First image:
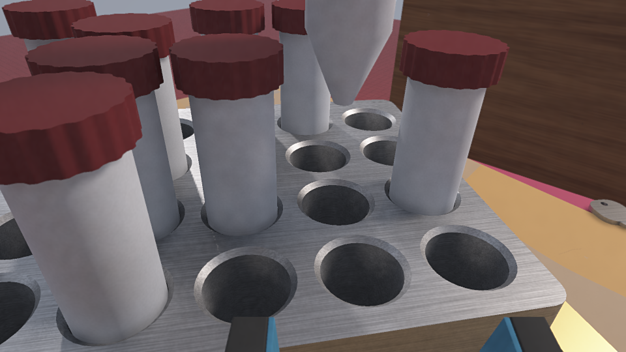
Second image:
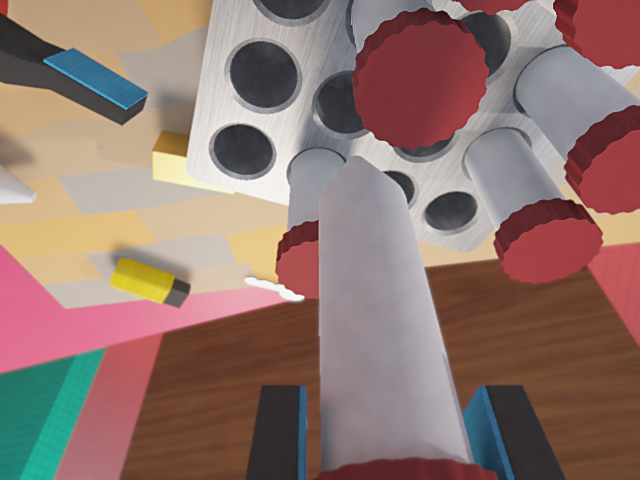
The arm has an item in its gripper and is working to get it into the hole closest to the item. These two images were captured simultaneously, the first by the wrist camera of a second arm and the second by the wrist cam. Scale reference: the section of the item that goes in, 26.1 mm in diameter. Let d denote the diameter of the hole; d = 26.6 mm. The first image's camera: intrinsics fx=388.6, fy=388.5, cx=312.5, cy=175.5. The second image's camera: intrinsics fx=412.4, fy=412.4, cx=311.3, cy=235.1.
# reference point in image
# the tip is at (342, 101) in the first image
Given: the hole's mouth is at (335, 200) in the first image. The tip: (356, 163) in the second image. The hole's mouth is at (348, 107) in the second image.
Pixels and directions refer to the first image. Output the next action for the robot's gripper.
It's lined up and straight, so guide it straight in.
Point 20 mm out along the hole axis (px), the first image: (339, 155)
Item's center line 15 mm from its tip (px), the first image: (346, 56)
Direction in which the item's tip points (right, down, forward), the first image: [-0.03, 0.84, 0.54]
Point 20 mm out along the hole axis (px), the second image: (351, 132)
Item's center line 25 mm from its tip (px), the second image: (362, 211)
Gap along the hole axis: 40.6 mm
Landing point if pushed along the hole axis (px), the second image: (348, 107)
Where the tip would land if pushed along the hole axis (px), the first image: (335, 200)

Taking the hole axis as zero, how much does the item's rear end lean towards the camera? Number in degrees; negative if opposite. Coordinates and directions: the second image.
0
